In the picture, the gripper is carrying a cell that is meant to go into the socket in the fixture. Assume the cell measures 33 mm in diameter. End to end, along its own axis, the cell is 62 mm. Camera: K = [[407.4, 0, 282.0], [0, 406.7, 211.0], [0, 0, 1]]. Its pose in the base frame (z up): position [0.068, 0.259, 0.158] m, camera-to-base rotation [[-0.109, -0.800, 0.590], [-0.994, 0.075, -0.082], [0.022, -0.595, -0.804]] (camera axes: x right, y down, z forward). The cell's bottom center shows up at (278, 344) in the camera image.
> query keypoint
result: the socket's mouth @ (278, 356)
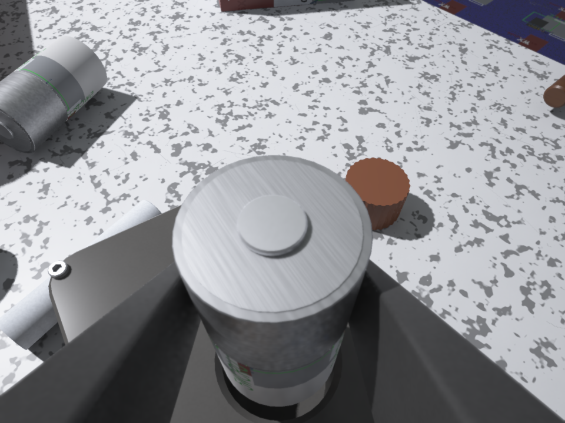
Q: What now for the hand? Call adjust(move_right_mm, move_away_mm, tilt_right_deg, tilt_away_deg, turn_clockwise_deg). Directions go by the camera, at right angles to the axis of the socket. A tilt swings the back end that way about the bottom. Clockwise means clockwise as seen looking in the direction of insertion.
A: adjust(0.2, -1.2, 2, 1, 0)

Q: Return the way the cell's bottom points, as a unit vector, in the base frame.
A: [0.01, -0.03, -1.00]

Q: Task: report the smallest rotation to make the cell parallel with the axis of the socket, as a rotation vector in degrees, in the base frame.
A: [2, 1, 0]

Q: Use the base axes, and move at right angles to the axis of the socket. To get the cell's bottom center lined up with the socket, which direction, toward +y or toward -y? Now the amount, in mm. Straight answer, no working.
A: 0 mm

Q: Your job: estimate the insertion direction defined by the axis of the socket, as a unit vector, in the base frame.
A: [0.00, 0.00, -1.00]
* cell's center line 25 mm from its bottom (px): (276, 310)
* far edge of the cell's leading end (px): (280, 291)
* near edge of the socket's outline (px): (275, 419)
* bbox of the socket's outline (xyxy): [221, 303, 335, 419]
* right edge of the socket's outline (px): (335, 359)
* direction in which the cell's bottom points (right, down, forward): [0.01, 0.58, 0.81]
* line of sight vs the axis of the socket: 17 degrees
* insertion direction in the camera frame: [-0.02, 0.59, 0.80]
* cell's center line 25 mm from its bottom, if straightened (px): (280, 309)
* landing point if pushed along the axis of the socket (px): (278, 352)
